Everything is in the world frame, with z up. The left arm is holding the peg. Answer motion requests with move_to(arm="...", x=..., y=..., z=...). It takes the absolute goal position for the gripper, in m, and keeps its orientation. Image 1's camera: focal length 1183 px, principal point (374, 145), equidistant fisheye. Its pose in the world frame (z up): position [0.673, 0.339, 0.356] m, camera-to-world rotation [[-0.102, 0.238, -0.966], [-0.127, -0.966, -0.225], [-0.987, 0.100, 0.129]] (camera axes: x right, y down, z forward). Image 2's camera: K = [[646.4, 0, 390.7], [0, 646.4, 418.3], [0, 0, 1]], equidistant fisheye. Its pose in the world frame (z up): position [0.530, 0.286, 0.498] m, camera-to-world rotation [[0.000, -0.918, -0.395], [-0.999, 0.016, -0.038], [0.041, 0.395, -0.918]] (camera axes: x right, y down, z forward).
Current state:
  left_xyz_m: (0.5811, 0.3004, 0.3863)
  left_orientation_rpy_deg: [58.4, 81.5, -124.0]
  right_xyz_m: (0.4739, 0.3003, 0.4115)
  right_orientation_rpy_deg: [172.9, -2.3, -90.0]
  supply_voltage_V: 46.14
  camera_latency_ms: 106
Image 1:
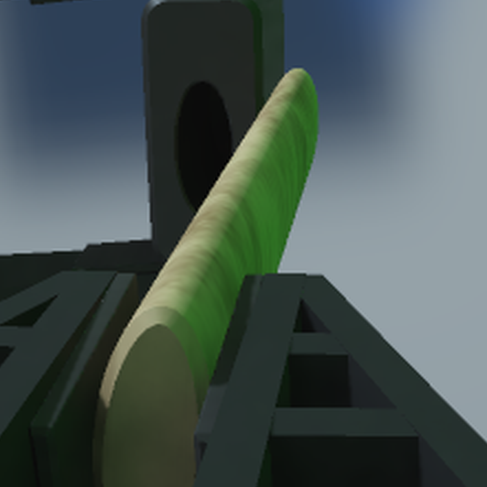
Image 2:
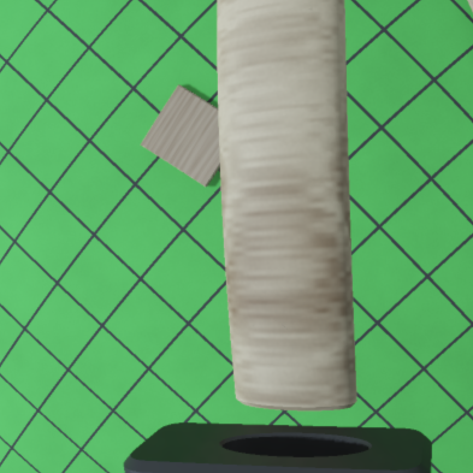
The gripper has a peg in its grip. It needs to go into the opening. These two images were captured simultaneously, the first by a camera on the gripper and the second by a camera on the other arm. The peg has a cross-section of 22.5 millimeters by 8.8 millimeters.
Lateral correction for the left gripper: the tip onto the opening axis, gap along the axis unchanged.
move_to(arm="left", x=0.5823, y=0.2992, z=0.4012)
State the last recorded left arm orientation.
[58.4, 81.5, -124.0]
